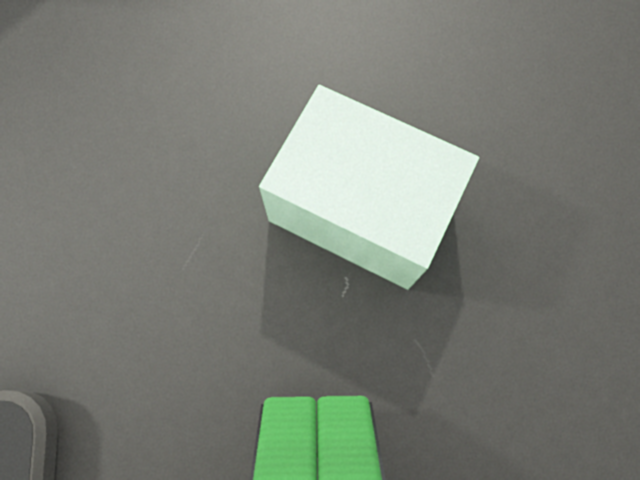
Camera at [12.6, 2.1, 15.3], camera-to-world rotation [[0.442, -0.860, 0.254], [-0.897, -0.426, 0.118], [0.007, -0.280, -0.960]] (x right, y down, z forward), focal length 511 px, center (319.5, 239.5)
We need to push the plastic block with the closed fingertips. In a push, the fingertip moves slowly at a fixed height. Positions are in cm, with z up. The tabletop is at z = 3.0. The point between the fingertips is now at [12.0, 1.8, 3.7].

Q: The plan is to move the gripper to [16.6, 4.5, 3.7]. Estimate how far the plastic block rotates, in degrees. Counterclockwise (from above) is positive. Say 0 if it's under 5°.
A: -27

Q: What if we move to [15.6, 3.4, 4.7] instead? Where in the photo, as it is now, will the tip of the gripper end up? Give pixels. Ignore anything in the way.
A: [326, 232]

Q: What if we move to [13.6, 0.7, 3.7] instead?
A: [394, 373]
